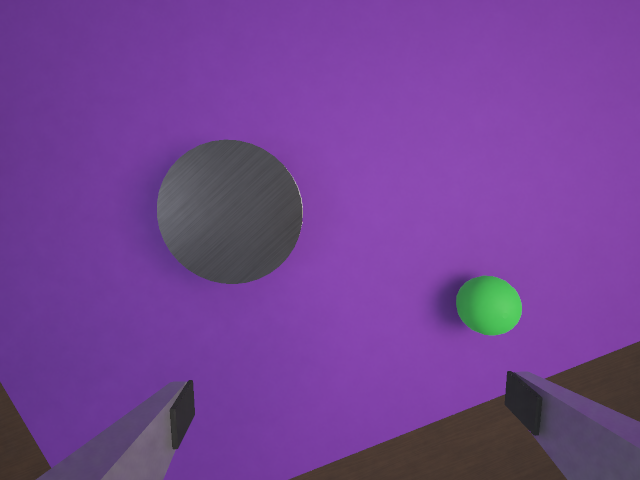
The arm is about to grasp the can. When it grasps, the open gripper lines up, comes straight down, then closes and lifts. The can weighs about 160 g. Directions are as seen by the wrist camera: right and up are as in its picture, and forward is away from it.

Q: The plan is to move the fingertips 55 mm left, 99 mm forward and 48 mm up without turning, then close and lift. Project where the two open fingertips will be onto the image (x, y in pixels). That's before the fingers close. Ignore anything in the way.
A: (168, 246) and (333, 244)

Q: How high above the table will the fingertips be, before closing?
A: 22 mm

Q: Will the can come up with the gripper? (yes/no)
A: yes

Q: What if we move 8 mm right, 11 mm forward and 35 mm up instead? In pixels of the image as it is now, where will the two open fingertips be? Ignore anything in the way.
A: (228, 287) and (510, 282)

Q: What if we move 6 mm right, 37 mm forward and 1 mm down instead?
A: (240, 358) and (472, 352)

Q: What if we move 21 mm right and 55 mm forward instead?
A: (278, 343) and (484, 338)

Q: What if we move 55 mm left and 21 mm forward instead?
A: (74, 371) and (340, 364)

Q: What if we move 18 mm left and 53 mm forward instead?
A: (199, 345) and (409, 340)

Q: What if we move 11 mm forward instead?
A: (206, 382) and (488, 374)

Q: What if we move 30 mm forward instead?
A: (221, 363) and (466, 356)

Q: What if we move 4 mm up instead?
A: (194, 385) and (505, 376)
